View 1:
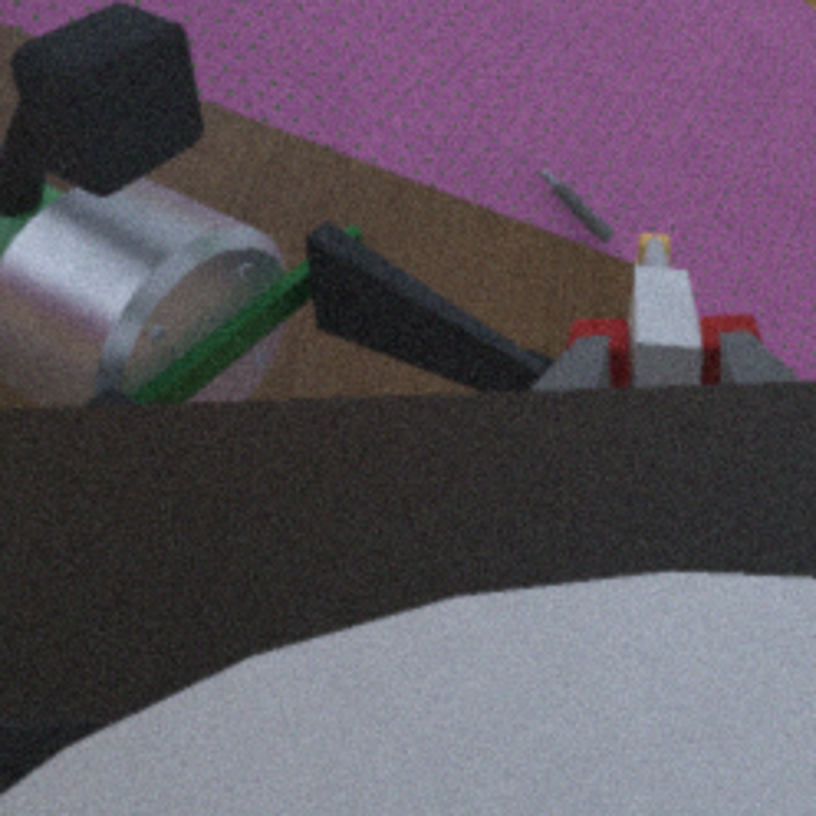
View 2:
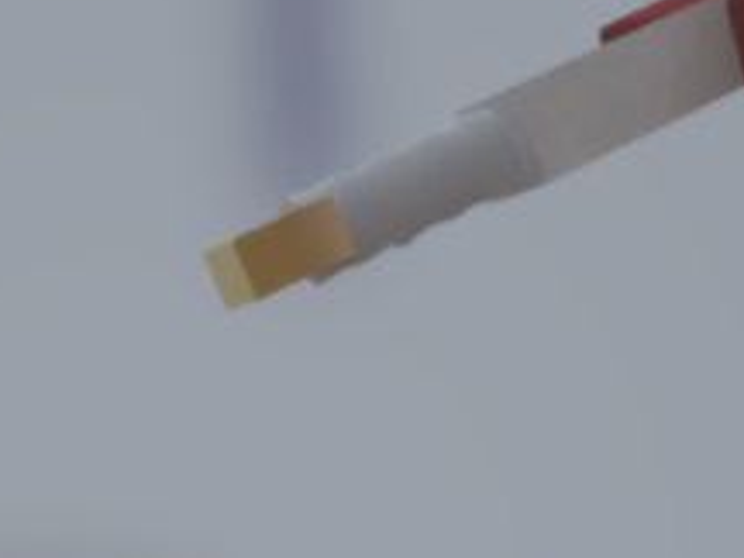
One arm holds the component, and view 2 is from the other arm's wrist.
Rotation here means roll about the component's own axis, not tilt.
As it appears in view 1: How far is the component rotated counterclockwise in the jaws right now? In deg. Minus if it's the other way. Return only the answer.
-7.7
